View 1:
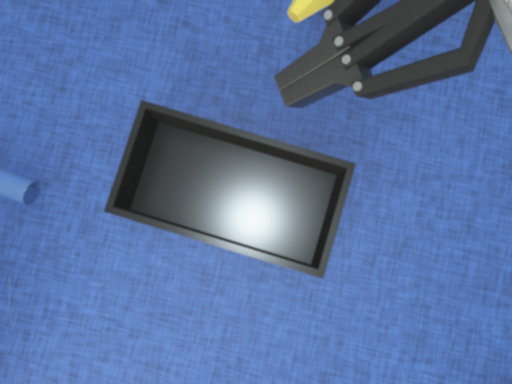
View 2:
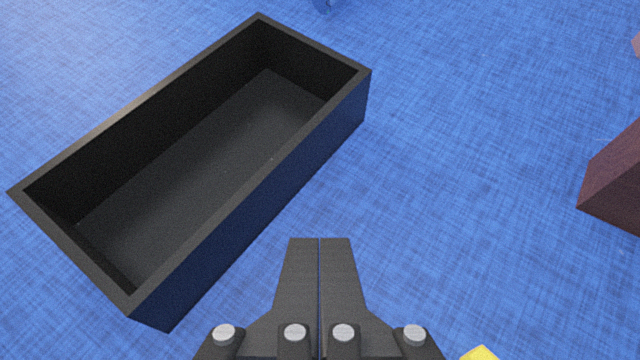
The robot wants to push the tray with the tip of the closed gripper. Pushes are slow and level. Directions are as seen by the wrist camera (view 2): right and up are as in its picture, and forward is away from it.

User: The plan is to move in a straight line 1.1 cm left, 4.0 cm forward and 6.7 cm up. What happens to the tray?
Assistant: It slides, and turns counterclockwise by about 25° (seen from above).
